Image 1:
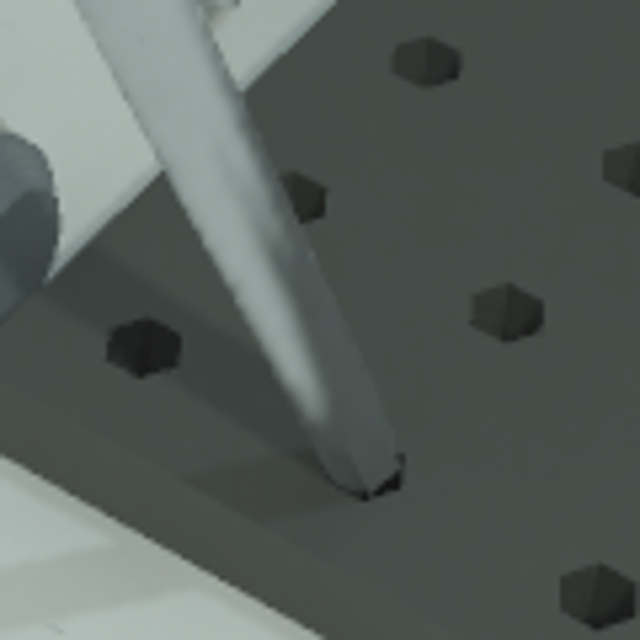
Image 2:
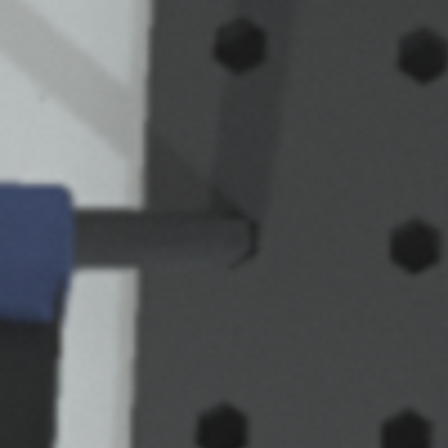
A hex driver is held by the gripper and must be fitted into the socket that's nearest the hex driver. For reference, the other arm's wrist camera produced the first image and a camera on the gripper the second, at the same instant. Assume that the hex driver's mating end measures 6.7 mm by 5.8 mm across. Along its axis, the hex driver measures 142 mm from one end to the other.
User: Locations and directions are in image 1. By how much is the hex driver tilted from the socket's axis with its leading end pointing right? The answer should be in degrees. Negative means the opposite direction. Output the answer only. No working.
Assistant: 13
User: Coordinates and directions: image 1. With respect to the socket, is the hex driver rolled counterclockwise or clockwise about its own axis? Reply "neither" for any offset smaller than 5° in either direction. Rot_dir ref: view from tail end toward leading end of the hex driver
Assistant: Counterclockwise
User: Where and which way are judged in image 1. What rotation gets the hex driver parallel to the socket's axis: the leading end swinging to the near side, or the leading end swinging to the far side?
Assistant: Near side
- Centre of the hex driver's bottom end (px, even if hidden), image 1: (364, 460)
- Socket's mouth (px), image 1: (365, 469)
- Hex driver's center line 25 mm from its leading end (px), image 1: (300, 332)
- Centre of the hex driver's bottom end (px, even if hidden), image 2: (229, 238)
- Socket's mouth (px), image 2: (231, 237)
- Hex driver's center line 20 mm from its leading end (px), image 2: (174, 238)
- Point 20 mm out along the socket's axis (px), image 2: (252, 245)
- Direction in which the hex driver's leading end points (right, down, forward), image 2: [0.36, 0.06, 0.93]
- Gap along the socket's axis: 1.4 mm
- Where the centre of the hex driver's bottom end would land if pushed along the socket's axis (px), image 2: (228, 237)
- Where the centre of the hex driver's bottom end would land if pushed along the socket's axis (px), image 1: (363, 471)
